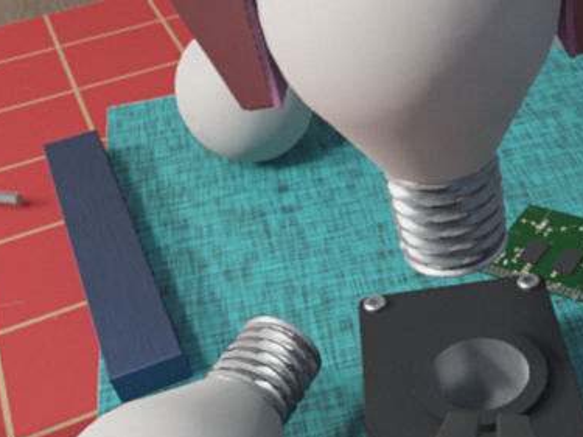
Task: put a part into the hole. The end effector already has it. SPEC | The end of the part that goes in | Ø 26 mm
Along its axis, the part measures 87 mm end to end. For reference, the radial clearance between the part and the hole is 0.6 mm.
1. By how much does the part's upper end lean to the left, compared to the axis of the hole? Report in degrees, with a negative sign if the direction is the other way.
4
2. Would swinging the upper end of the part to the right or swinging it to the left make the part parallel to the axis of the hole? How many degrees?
Right, 4 degrees
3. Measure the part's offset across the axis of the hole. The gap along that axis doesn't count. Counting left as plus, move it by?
-2.9 mm
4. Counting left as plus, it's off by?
2.9 mm
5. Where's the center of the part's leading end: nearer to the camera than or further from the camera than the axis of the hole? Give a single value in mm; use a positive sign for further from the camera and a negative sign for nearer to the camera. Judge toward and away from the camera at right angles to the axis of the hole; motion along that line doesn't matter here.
1.3
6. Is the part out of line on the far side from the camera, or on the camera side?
On the far side from the camera, 1.3 mm.
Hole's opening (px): [479, 372]
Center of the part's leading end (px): [455, 246]
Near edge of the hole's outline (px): [482, 410]
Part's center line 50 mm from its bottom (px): [419, 41]
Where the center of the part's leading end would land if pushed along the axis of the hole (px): [468, 370]
